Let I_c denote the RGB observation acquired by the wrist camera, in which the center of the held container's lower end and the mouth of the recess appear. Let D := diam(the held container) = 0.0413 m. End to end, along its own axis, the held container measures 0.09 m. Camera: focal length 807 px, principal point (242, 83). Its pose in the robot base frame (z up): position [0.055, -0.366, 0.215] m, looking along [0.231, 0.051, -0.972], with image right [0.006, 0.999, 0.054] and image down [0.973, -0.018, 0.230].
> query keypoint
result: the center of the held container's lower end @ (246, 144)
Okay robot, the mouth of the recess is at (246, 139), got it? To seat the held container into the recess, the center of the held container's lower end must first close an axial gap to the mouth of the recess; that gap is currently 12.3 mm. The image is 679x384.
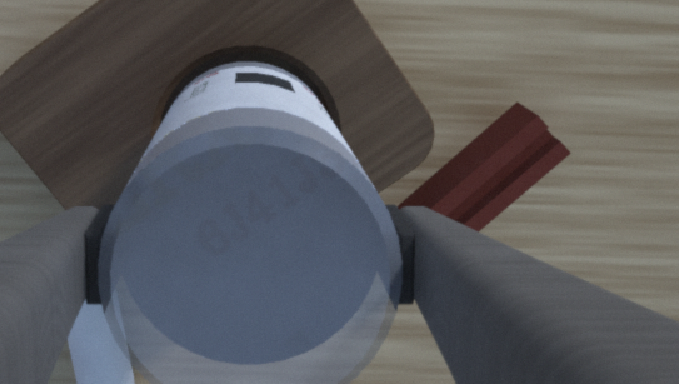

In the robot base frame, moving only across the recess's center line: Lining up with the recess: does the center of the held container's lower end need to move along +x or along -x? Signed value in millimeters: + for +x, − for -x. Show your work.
Move right ≈ 0.2 mm, along [-0.18, 0.98, 0.00]
Move to the far side ≈ 2.5 mm, along [0.98, 0.18, 0.00]
x: 0.2 × -0.18 + 2.5 × 0.98 = 2.4 mm
Answer: 2.4
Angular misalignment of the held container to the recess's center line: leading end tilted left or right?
Right
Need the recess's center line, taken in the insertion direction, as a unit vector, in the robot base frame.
[0.00, 0.00, -1.00]
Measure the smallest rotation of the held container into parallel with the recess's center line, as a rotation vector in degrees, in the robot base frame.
[-3, 6, 0]
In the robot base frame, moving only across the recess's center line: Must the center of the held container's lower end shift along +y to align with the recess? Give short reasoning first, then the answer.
Move right ≈ 0.2 mm, along [-0.18, 0.98, 0.00]
Move to the far side ≈ 2.5 mm, along [0.98, 0.18, 0.00]
y: 0.2 × 0.98 + 2.5 × 0.18 = 0.6 mm
Answer: Yes
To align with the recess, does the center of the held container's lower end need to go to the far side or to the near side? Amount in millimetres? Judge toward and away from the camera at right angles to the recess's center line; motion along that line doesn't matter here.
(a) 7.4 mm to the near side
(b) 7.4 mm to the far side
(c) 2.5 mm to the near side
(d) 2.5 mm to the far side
d
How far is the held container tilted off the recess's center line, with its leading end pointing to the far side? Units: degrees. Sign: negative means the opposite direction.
7
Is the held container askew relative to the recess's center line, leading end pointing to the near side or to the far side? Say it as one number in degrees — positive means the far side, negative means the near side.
7
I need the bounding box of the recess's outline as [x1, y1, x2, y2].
[158, 53, 333, 221]
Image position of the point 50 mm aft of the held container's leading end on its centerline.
(248, 200)
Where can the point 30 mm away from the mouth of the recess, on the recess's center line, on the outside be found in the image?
(254, 179)
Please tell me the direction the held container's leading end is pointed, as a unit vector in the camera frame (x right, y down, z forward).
[0.00, -0.13, 0.99]
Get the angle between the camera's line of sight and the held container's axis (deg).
12°
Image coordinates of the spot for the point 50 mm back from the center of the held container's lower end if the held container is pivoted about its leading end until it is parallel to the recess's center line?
(262, 227)
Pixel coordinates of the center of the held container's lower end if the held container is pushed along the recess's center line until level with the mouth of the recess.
(243, 130)
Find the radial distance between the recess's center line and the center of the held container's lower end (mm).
2.5 mm
